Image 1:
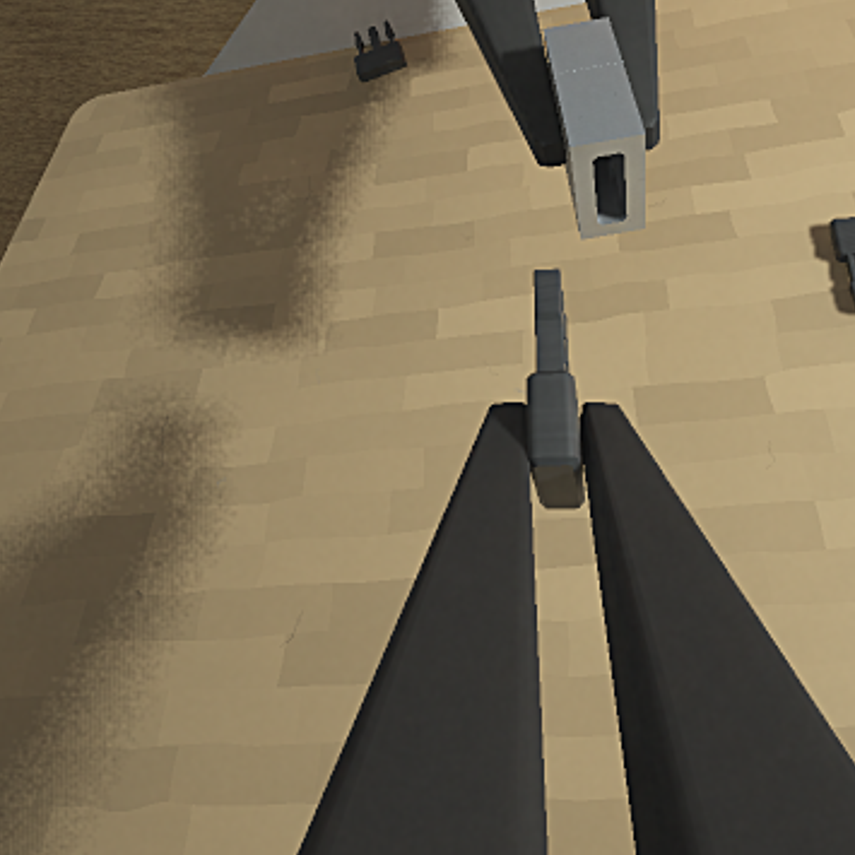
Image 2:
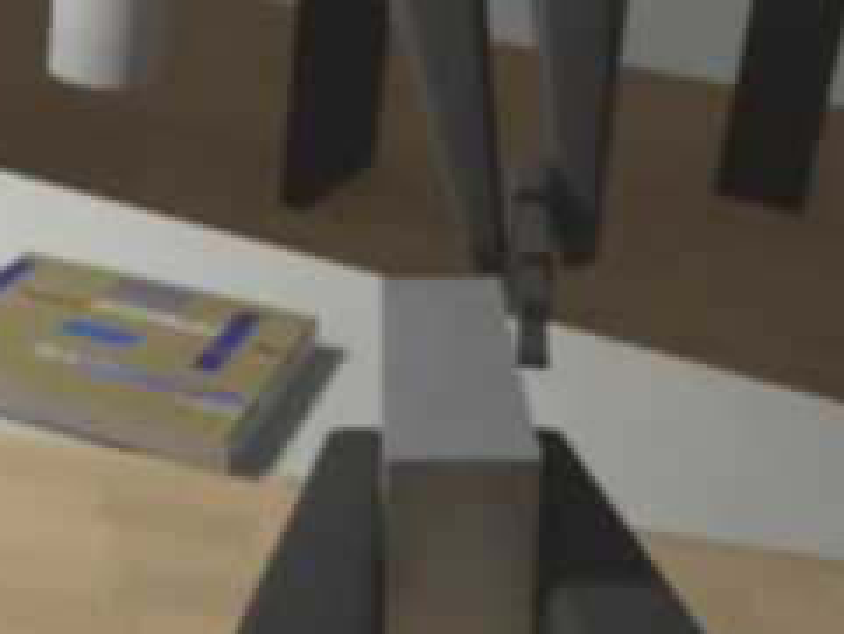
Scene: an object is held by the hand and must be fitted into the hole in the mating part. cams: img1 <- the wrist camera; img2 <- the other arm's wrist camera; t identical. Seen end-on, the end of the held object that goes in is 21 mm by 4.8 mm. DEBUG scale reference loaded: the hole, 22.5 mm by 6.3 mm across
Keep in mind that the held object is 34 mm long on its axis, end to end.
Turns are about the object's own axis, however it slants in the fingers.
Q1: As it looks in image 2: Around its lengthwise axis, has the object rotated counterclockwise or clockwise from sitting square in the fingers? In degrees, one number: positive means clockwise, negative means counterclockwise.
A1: +7.4
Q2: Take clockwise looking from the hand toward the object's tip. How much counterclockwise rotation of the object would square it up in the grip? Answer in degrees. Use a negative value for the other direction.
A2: -7.4
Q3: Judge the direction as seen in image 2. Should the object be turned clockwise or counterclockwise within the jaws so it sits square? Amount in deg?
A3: 7.4° counterclockwise
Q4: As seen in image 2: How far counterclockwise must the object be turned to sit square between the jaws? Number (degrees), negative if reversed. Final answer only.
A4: +7.4
